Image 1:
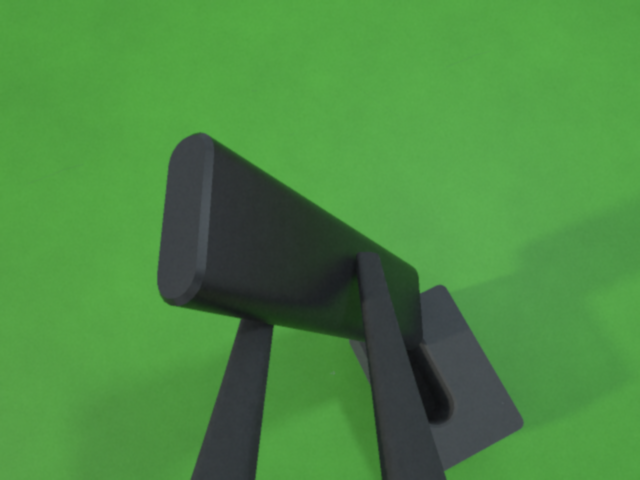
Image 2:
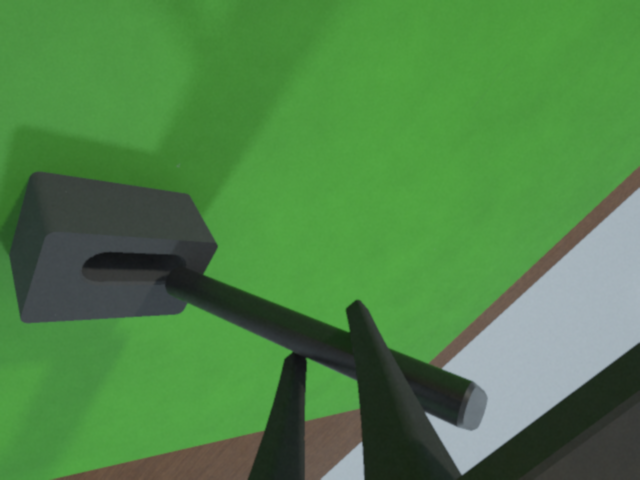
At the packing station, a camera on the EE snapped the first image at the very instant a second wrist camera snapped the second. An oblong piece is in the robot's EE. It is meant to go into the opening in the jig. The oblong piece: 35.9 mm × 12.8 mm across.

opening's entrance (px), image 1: (420, 376)
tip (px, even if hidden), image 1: (406, 306)
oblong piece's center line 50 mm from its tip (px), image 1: (352, 283)
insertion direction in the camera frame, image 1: [0.00, 0.32, 0.95]
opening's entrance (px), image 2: (136, 269)
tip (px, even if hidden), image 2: (195, 289)
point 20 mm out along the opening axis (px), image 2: (152, 308)
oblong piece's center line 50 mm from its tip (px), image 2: (283, 326)
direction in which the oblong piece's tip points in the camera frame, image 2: [-0.81, -0.24, 0.54]
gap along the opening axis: 3.1 mm
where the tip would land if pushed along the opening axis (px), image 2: (192, 283)
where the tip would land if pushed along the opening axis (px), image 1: (405, 307)

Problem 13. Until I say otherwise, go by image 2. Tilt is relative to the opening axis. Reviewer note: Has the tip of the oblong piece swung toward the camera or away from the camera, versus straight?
The tip has swung 18° away from the camera.

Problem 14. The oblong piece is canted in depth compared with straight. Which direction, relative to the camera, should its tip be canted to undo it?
Toward the camera

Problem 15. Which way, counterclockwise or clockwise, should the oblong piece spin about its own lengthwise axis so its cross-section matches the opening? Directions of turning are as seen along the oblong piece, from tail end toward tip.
counterclockwise

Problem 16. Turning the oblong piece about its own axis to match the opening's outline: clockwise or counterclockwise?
counterclockwise

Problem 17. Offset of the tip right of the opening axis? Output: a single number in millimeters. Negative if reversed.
17.6

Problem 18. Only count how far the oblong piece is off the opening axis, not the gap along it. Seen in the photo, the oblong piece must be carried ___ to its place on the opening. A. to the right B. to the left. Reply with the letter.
B

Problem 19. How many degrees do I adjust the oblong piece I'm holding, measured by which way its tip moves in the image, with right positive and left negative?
26°

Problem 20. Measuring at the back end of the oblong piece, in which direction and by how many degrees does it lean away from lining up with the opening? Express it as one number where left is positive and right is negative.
-26°

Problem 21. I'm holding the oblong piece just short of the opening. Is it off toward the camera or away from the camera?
It's off away from the camera.

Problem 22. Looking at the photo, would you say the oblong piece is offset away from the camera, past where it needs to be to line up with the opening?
Yes

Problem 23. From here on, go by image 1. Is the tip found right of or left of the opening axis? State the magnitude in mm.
left, 4.4 mm
